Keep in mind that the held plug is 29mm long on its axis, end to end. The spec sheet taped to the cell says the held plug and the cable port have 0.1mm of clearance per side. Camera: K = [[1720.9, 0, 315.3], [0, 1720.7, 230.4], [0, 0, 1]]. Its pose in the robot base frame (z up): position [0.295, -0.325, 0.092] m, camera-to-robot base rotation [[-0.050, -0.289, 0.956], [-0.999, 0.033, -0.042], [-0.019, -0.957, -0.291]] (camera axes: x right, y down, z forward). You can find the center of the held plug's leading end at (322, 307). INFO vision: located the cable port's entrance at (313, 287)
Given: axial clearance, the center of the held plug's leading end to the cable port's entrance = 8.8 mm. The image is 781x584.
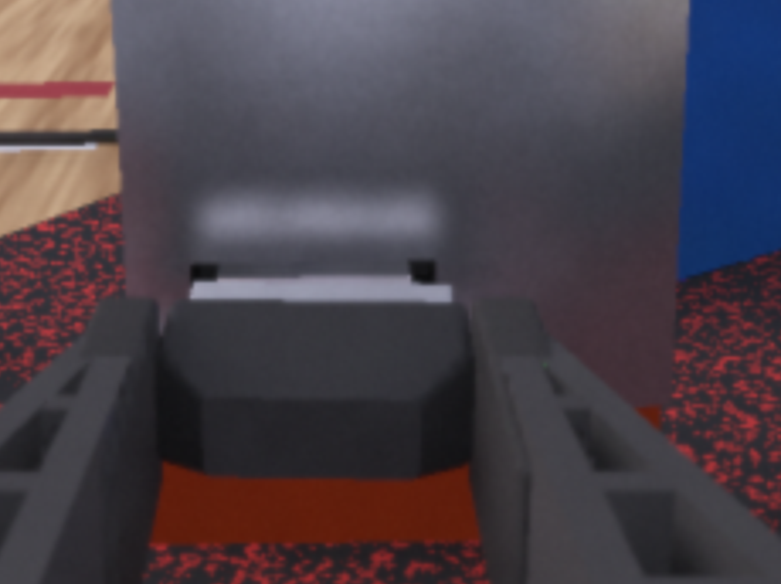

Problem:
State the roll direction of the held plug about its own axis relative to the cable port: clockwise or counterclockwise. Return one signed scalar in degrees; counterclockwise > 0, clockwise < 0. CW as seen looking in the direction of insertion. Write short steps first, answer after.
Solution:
Across its leading end, its midline runs from (195, 306) to (450, 308)
Matched to the cable port, that would run from (195, 308) to (450, 306)
So it's rolled about 1° clockwise
Answer: -1

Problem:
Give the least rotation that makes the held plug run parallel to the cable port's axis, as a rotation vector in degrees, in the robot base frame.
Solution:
[0, 2, 2]

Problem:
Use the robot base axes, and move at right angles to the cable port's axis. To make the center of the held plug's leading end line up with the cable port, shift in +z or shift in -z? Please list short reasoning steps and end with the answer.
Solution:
Move right ≈ -0.9 mm, along [-0.06, -1.00, -0.03]
Move away from the camera ≈ 0.9 mm, along [0.00, 0.03, -1.00]
z: -0.9 × -0.03 + 0.9 × -1.0 = -0.9 mm
Answer: -z

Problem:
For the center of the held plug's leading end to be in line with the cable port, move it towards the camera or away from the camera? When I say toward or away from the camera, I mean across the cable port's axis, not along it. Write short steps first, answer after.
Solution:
Leading end at (322, 307), cable port at (313, 287)
Gap along the axis ≈ 8.8 mm
Pushed straight in, it lands at (322, 278)
Its miss has a component of 8.4 px towards the camera
Scale that way ≈ 9.31 px/mm
Offset = 8.4 / 9.31 = 0.9 mm
Answer: Away

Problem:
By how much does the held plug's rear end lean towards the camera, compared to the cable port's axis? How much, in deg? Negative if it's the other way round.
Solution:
-2

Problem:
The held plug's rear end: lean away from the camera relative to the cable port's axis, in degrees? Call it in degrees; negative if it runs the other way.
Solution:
2

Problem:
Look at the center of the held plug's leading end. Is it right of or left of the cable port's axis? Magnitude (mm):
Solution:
0.9 mm right

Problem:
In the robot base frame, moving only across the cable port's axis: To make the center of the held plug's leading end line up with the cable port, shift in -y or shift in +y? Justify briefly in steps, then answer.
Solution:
Move right ≈ -0.9 mm, along [-0.06, -1.00, -0.03]
Move away from the camera ≈ 0.9 mm, along [0.00, 0.03, -1.00]
y: -0.9 × -1.0 + 0.9 × 0.03 = 0.9 mm
Answer: +y
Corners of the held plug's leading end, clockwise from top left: (194, 280), (450, 283), (449, 333), (195, 330)
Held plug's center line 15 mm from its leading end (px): (317, 368)
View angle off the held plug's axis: 21°
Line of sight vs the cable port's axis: 19°
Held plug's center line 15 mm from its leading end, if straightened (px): (321, 364)
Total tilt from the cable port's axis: 2°
